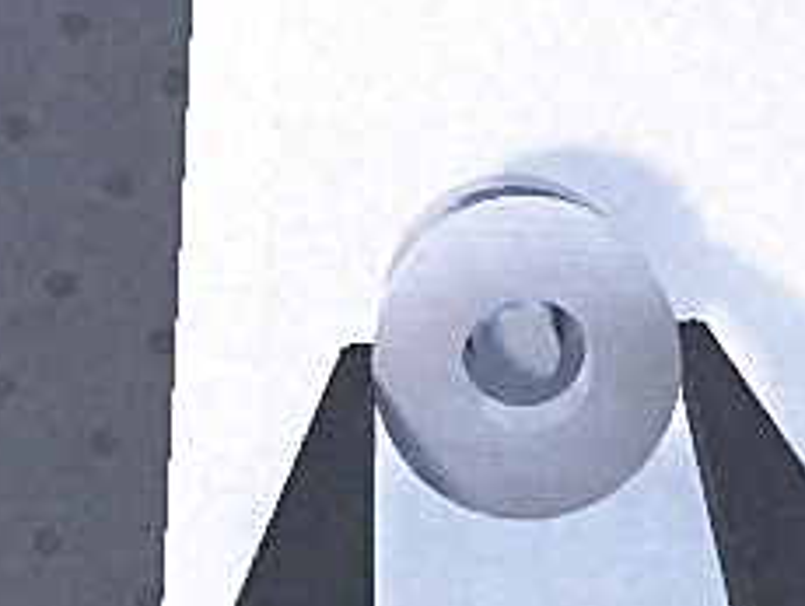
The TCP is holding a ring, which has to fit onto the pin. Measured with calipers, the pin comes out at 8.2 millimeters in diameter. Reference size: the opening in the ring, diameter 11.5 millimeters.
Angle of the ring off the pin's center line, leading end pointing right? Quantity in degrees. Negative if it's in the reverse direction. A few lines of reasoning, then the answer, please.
Leading end at (523, 343)
10 mm back along its center line: (529, 375)
If it were straight, that would be at (528, 376)
The difference has a component of 1.3 px right
At about 11.79 px/mm, that's 1.3 / 11.79 = 0.1 mm
Its tail end leans asin(0.1 / 10) = 1° that way, so its leading end points left
So: -1
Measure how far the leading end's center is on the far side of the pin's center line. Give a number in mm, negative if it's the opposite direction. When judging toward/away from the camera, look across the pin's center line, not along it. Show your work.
Leading end at (523, 343), pin at (516, 352)
Gap along the axis ≈ 10.2 mm
Pushed straight on, it lands at (519, 313)
Its miss has a component of 38.2 px closer to the camera
Scale that way ≈ 10.39 px/mm
Offset = 38.2 / 10.39 = 3.7 mm
So: -3.7
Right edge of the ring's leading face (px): (670, 322)
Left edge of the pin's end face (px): (474, 358)
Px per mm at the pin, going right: 10.4
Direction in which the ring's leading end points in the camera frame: [-0.04, 0.00, 1.00]
